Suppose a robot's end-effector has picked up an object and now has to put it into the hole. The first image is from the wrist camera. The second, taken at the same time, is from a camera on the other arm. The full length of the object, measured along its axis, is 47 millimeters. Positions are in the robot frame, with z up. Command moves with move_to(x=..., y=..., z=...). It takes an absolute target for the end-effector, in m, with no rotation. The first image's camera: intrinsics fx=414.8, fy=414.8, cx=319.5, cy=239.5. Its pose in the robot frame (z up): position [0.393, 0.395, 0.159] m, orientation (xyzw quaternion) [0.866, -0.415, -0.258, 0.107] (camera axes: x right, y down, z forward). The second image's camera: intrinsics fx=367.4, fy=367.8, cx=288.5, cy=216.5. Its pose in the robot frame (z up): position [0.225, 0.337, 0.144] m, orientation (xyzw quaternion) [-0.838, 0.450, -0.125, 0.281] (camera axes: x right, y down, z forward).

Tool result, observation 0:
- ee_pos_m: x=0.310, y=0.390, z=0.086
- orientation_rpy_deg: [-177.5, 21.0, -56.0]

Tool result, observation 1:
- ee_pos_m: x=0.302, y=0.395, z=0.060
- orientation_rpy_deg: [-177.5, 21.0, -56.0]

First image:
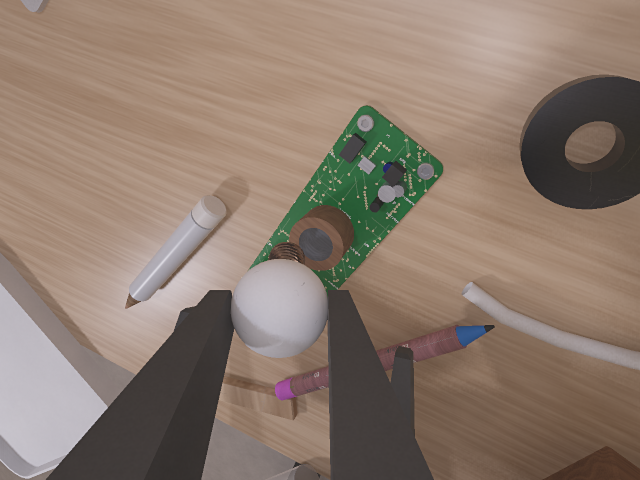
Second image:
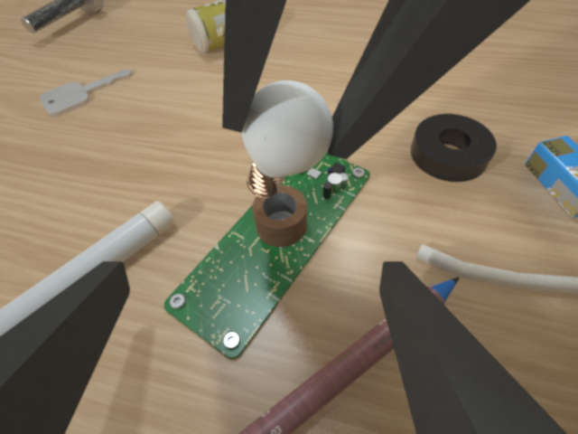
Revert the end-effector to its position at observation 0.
move_to(x=0.310, y=0.390, z=0.086)
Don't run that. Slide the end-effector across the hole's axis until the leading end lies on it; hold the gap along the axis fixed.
move_to(x=0.305, y=0.390, z=0.060)
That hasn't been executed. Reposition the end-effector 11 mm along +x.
move_to(x=0.313, y=0.395, z=0.060)
